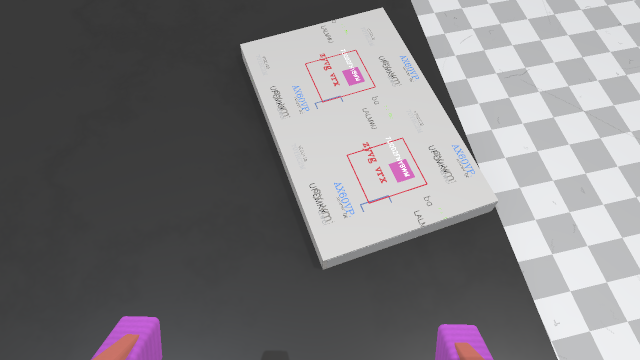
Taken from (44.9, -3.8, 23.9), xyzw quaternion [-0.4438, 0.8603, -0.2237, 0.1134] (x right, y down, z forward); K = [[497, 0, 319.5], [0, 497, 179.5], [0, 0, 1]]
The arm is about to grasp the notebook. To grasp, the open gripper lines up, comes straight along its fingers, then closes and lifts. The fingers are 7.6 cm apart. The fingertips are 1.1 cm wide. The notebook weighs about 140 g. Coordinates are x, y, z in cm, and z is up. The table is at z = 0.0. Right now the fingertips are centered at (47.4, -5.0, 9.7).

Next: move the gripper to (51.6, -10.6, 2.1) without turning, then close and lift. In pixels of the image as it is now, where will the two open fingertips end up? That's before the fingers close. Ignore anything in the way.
(273, 227) and (432, 231)

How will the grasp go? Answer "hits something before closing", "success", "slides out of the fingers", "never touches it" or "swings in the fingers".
never touches it

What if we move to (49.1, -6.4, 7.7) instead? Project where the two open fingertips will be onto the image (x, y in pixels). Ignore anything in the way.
(193, 284) and (421, 290)

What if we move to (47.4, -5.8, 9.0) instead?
(194, 329) and (453, 335)

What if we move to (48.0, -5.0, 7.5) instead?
(173, 339) and (410, 345)

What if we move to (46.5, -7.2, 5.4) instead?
(261, 347) and (474, 353)
